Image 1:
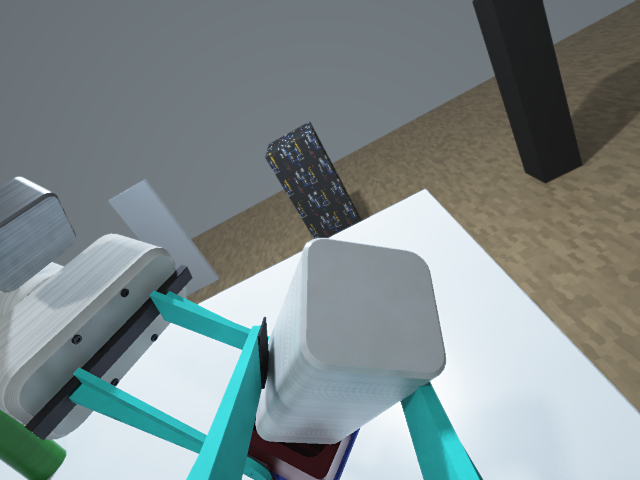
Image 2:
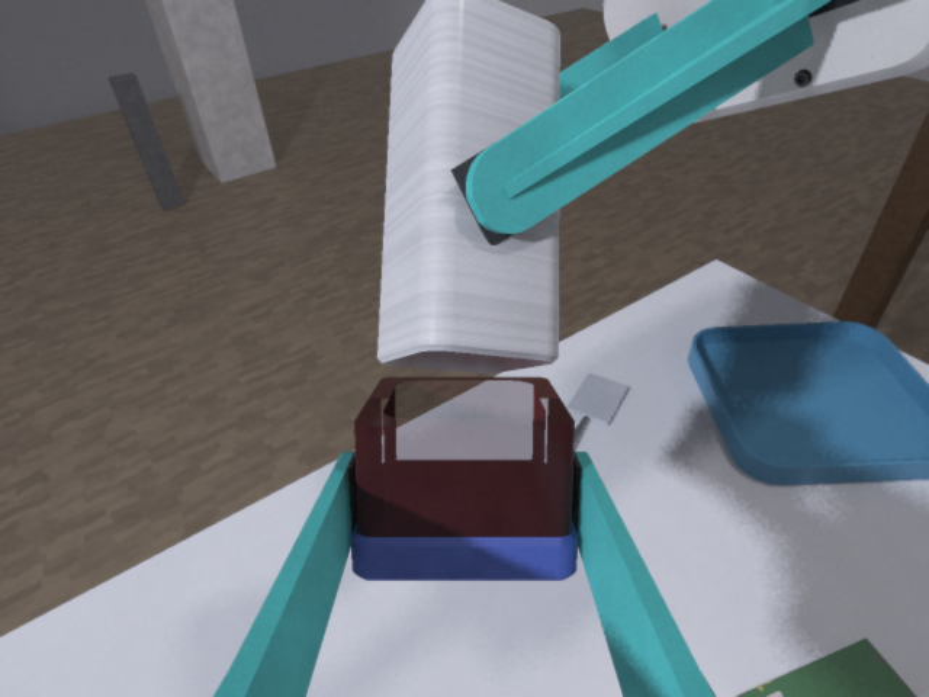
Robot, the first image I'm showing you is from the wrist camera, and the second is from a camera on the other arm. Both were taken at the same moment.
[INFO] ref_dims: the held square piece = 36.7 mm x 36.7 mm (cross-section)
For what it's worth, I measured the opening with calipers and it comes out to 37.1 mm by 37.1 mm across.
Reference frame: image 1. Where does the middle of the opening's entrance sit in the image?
(298, 401)
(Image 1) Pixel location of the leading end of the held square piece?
(301, 395)
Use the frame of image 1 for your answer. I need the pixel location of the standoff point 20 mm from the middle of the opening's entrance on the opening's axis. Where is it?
(294, 379)
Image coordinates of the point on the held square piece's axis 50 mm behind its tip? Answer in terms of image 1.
(333, 353)
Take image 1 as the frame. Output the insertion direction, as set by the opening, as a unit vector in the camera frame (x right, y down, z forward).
[0.03, 0.72, 0.70]
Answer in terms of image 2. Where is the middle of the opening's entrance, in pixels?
(464, 397)
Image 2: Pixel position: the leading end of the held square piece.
(464, 363)
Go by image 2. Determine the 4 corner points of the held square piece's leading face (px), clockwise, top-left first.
(376, 364), (429, 349), (562, 362), (490, 374)
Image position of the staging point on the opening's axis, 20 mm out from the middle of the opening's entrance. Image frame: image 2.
(464, 317)
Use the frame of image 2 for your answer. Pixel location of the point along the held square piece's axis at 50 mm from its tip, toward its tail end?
(470, 173)
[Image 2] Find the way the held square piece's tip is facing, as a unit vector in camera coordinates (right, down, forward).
[-0.03, 0.99, -0.15]
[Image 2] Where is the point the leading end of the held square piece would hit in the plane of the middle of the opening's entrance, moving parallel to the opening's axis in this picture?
(464, 395)
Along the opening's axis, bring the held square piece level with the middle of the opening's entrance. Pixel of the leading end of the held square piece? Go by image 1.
(302, 403)
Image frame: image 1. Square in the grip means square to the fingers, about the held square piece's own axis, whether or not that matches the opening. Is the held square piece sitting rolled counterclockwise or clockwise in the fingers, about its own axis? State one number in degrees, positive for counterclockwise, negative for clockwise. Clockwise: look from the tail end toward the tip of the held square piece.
-1
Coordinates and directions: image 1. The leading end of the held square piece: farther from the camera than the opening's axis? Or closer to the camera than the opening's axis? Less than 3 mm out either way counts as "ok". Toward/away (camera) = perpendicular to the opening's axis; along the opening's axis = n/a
ok
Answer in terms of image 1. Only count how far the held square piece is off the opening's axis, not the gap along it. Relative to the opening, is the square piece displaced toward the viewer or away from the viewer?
Toward the viewer
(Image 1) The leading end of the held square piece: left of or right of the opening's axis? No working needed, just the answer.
right
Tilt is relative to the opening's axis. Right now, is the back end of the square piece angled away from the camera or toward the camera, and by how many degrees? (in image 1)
Toward the camera, 12 degrees
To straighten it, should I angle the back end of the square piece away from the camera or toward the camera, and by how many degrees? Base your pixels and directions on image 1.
Away from the camera, 12 degrees
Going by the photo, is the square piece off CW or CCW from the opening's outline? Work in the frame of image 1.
It's off 27° CCW.
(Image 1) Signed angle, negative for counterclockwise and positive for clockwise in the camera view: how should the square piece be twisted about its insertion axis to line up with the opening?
27°
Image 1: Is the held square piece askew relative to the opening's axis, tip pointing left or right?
left
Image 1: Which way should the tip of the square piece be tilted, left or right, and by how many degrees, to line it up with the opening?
Right, 14 degrees
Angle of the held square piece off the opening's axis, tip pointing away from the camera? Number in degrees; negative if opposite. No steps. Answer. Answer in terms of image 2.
-18
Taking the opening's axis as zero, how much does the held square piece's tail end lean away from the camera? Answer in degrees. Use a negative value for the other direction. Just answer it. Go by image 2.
18
